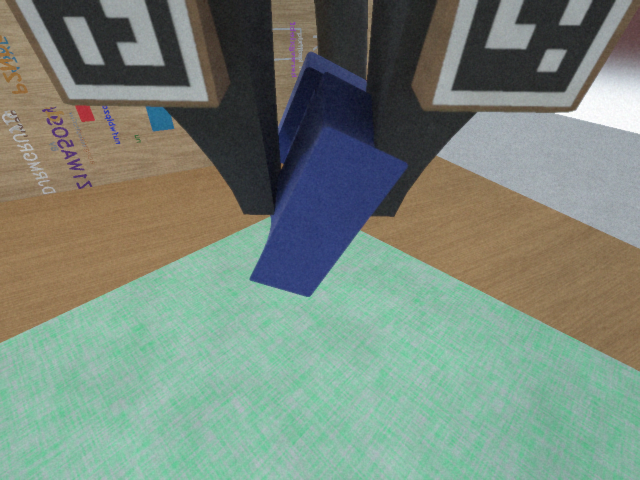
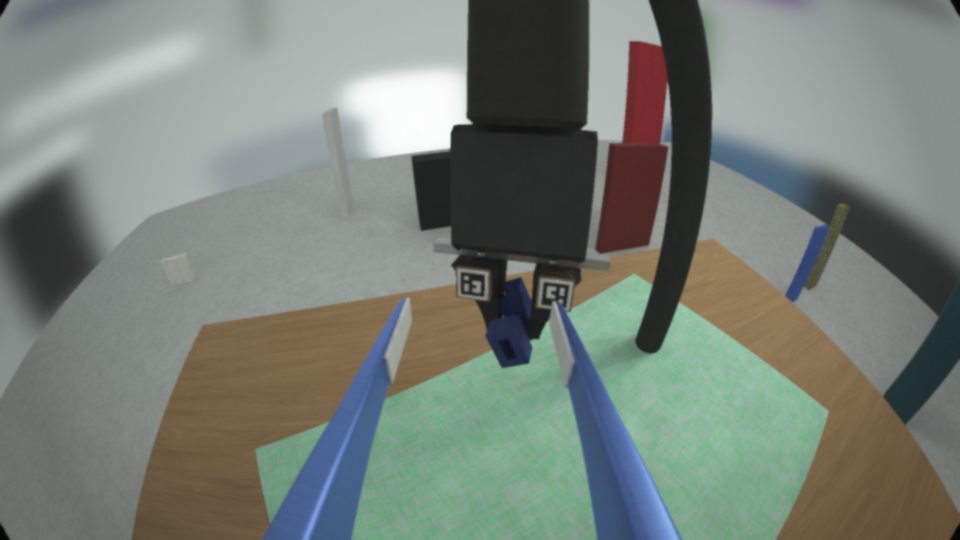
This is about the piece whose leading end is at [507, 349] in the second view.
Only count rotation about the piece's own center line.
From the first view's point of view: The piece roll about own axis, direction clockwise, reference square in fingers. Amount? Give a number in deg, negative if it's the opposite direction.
25
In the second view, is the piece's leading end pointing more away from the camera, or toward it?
toward
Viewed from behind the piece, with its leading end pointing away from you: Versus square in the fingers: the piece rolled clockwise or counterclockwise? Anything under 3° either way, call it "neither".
clockwise
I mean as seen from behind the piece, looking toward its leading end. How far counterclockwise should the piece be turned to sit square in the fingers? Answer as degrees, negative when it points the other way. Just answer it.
25
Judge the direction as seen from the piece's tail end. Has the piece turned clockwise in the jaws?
yes
